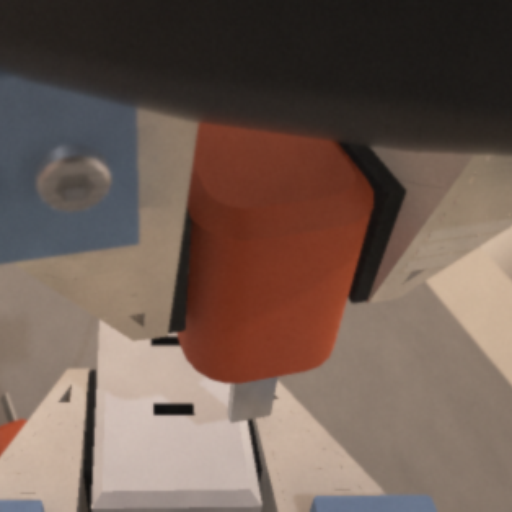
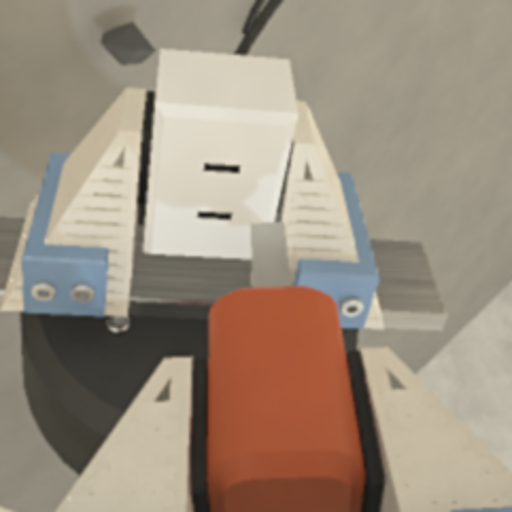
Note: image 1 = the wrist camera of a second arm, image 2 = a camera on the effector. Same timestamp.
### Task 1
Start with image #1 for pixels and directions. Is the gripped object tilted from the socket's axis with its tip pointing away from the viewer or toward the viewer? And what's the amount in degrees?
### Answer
Toward, 1°
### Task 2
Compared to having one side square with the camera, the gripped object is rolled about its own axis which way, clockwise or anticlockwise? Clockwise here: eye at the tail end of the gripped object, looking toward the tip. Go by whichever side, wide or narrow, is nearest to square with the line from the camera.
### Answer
Anticlockwise
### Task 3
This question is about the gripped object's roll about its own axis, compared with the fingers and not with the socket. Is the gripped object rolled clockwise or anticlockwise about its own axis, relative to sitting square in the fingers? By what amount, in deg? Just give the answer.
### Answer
0°
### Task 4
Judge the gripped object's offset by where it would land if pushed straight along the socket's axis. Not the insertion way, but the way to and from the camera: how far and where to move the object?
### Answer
3.4 mm farther from the camera
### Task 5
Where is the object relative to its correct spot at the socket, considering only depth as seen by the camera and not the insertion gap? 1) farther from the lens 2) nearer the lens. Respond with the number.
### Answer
2
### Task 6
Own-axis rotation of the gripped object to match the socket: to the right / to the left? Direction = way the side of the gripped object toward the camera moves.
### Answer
Left
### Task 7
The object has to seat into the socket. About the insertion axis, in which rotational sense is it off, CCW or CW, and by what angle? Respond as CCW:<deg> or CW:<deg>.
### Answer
CCW:9
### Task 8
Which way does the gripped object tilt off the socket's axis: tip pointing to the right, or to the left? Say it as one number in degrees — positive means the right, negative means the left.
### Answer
+1
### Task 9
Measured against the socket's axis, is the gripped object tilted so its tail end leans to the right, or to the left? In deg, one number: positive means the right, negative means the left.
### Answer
-1
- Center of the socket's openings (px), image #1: (171, 373)
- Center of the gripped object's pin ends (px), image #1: (235, 376)
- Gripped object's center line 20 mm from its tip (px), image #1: (244, 296)
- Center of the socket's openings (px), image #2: (218, 192)
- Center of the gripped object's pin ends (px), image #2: (267, 247)
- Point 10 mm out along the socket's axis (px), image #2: (219, 232)
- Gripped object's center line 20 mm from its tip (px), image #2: (274, 341)
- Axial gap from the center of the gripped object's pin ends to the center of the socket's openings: 0.0081 m
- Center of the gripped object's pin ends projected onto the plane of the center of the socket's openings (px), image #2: (264, 215)
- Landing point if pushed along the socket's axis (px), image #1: (231, 402)
